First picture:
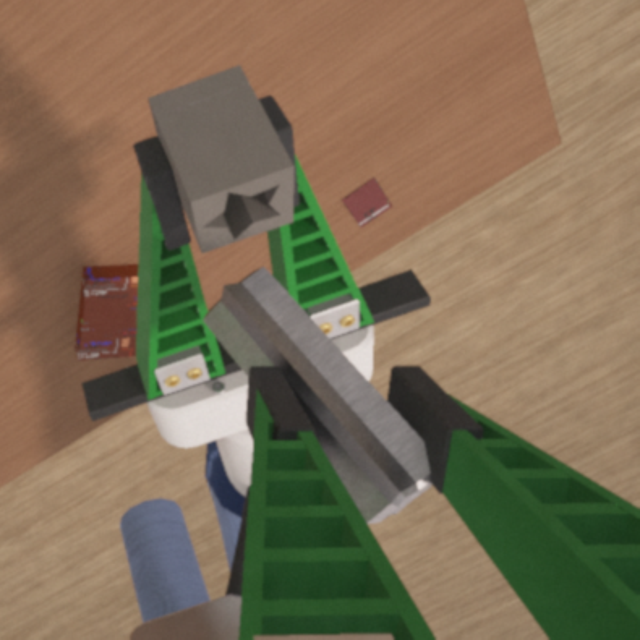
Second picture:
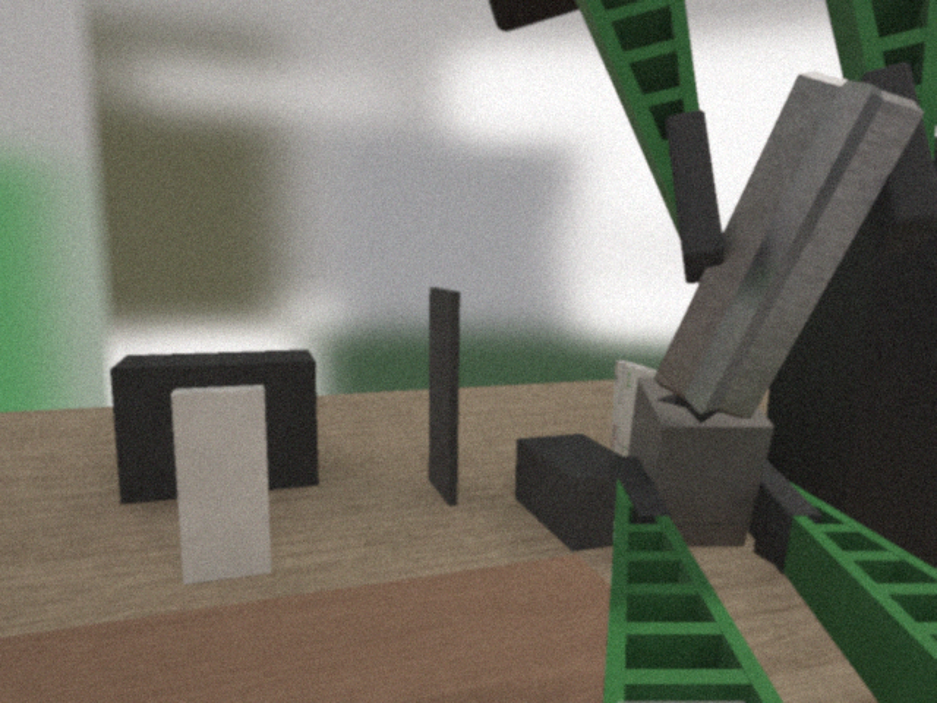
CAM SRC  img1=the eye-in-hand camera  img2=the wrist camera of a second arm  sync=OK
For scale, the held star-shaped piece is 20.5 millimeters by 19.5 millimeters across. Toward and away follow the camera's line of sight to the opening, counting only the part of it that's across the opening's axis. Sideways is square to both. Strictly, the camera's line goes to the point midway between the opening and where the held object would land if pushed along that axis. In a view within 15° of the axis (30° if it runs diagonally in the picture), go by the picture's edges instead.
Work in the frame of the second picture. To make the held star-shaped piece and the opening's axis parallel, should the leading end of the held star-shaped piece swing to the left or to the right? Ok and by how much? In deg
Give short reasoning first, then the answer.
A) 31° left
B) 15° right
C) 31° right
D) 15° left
Leading end at (698, 397)
50 mm back along its center line: (822, 158)
If it were straight, that would be at (744, 146)
The difference has a component of 80.5 px to the right
At about 6.25 px/mm, that's 80.5 / 6.25 = 12.9 mm
Its rear end leans asin(12.9 / 50) = 15° that way, so its leading end points to the left
Final answer: B
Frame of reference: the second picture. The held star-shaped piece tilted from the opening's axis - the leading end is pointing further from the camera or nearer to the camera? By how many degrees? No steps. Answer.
7° nearer
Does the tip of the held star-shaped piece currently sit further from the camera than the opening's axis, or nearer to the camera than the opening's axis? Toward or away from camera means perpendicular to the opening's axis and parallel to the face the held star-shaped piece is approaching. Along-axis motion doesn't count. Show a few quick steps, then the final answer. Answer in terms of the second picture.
The second picture: leading end at (698, 397), opening at (701, 400)
The first picture: leading end at (234, 293), opening at (245, 212)
Let g be the gap along the axis, d the offset away from the second picture's camera, and s the offset to the right in the second picture
s ≈ -0.7 mm
In the second picture it looks 0.5 mm out along the axis: 0.88 g + 0.47 d = 0.5
In the first picture it looks 17.8 mm out along the axis: 0.85 g - 0.45 d + 0.28 s = 17.8
Solving: g = 10.9 mm, d = -19.4 mm
Final answer: nearer
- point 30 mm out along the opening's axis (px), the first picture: (293, 317)
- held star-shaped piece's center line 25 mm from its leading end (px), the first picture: (297, 367)
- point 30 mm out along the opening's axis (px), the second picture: (723, 281)
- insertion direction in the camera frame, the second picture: [0.00, 0.89, 0.45]
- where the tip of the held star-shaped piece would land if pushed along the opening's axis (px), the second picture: (690, 441)
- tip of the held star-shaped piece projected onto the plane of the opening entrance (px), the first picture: (219, 259)
